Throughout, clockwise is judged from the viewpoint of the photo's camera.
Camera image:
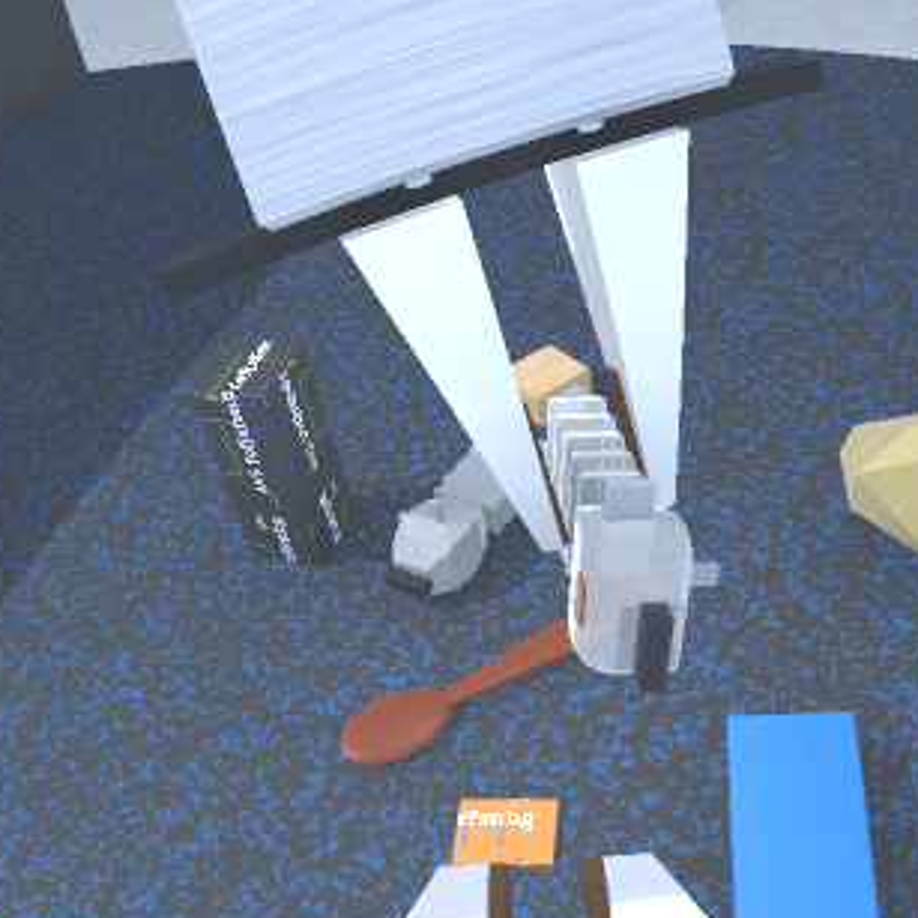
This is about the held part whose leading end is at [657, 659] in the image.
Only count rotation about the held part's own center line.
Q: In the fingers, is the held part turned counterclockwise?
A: No

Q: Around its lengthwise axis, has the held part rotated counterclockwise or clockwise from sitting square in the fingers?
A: Clockwise
